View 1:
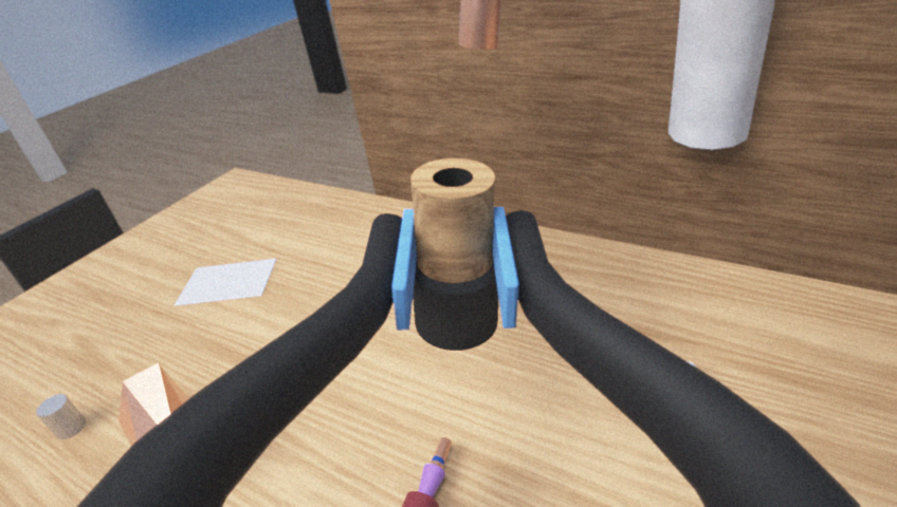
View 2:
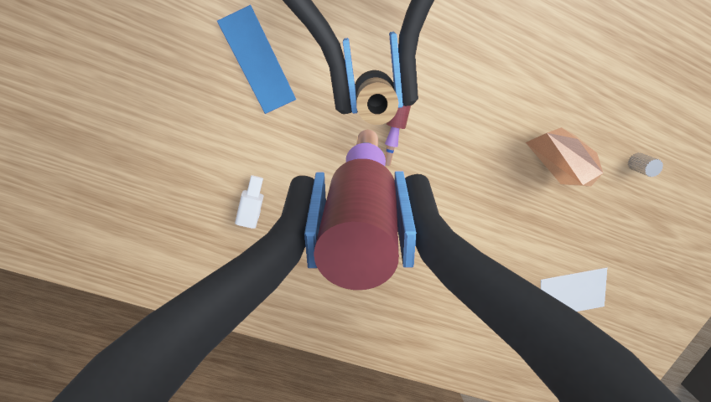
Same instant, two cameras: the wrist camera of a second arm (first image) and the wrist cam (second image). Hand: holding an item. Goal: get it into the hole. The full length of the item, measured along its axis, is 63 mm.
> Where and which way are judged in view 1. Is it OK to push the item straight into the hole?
No. Swing the item's tail end 4 deg to the left and 8 deg toward the viewer, pivoting on its tip. Move the item 4.7 mm to the left and 7.5 mm toward the viewer. Then slide it straight in.

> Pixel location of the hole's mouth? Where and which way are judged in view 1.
(452, 177)

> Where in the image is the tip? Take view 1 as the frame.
(478, 46)

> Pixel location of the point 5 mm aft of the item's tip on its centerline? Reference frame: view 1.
(480, 14)

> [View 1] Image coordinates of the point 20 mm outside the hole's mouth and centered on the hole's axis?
(450, 66)

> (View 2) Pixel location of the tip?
(367, 139)

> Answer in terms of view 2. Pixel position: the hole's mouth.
(377, 104)

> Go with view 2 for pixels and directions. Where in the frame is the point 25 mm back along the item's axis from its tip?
(364, 172)

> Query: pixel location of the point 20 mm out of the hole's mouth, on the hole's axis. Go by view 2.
(380, 113)

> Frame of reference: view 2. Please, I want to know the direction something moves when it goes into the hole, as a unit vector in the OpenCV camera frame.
[0.01, -0.35, 0.93]

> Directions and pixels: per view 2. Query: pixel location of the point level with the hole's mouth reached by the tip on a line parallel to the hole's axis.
(366, 125)

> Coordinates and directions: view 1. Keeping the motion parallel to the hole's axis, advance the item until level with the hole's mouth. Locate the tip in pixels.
(477, 158)

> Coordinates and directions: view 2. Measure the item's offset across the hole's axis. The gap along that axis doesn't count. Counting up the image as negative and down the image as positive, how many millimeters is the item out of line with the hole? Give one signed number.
+7.9 mm

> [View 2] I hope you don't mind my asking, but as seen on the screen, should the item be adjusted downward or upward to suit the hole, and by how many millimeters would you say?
Upward, 7.9 mm
